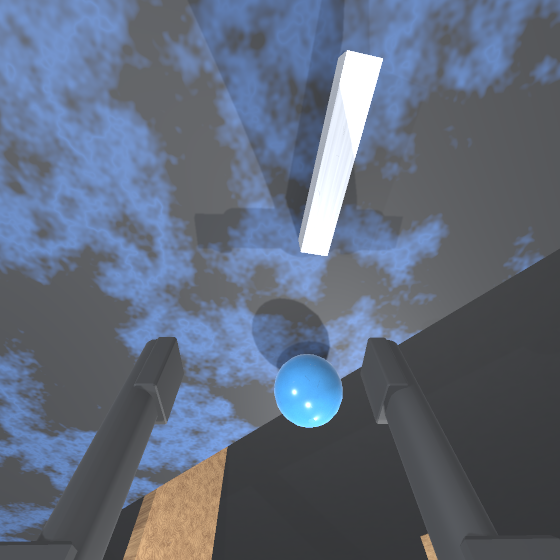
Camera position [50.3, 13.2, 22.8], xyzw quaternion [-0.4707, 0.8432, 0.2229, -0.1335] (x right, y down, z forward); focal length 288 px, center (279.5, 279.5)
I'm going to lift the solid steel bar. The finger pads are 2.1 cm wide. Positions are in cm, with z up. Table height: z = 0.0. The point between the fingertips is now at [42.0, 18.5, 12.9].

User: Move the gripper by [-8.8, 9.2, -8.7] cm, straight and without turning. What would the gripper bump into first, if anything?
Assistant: The ball
